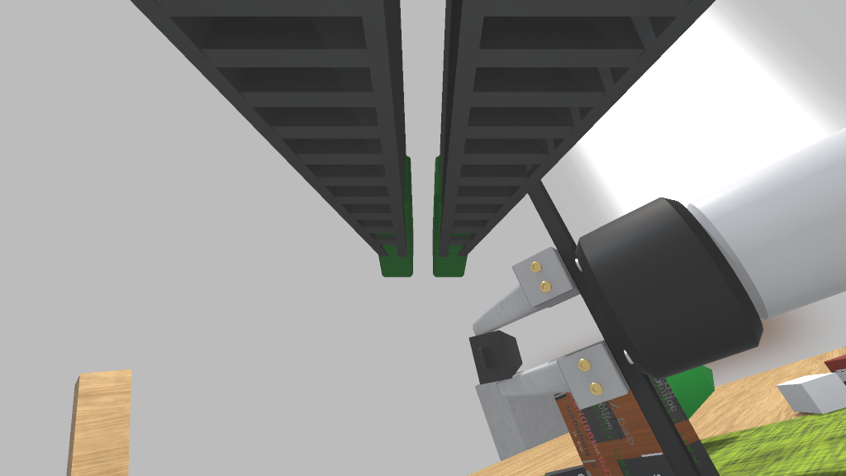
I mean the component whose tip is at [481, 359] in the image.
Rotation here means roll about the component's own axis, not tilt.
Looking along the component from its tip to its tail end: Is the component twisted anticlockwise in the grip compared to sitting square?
No
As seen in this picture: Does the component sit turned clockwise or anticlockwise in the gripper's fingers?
Clockwise
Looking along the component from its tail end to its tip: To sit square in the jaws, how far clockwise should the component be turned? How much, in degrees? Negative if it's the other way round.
+9
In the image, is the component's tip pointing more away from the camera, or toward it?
Toward
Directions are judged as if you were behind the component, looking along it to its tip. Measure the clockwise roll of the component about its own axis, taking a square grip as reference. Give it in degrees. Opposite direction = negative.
-9
